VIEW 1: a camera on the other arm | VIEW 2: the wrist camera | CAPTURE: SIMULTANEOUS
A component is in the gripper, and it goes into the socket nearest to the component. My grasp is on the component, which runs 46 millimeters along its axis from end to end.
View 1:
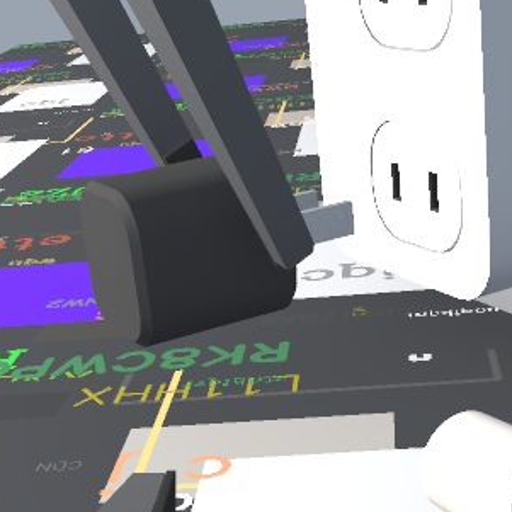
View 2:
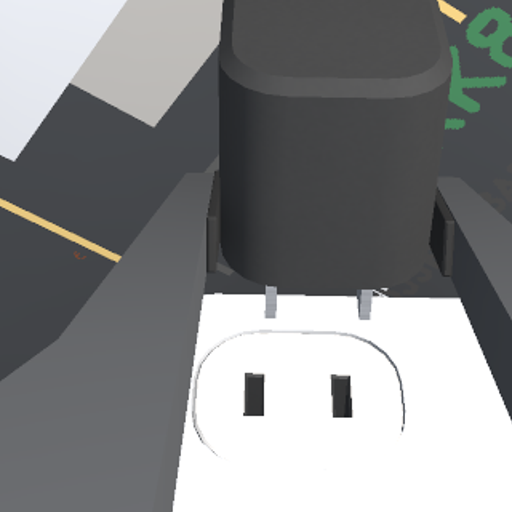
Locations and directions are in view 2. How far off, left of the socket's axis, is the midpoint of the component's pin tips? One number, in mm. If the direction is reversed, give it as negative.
-2.0
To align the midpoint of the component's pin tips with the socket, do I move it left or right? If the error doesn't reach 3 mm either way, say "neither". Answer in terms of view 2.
neither
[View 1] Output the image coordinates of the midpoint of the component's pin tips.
(334, 211)
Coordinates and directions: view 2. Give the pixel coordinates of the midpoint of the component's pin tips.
(316, 303)
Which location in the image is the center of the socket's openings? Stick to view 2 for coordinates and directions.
(297, 395)
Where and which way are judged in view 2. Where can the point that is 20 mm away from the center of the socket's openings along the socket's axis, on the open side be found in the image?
(302, 296)
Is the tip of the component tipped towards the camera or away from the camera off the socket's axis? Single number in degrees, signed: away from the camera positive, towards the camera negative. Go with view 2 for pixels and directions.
0
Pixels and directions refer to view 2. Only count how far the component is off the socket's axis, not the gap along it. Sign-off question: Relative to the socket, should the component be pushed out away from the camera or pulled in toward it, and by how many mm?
In toward the camera, 1.7 mm
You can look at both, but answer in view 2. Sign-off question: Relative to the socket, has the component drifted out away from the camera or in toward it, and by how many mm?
Out away from the camera, 1.7 mm
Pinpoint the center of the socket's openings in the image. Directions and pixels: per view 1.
(414, 186)
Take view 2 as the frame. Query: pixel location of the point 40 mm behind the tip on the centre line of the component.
(331, 61)
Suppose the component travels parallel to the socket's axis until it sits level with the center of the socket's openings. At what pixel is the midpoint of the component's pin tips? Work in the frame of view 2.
(311, 386)
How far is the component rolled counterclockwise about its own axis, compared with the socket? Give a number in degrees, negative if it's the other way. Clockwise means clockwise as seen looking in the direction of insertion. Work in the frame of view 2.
0
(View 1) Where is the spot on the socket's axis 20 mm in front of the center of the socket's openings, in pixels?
(326, 208)
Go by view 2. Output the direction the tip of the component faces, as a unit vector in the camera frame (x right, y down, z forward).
[-0.02, 0.83, 0.55]
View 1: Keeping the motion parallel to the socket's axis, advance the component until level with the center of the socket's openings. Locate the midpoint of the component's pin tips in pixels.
(408, 193)
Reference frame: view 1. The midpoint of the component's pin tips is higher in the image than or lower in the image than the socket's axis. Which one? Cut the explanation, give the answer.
Lower
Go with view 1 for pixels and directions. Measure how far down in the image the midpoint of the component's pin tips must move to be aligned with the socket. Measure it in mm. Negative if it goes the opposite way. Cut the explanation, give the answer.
-0.9
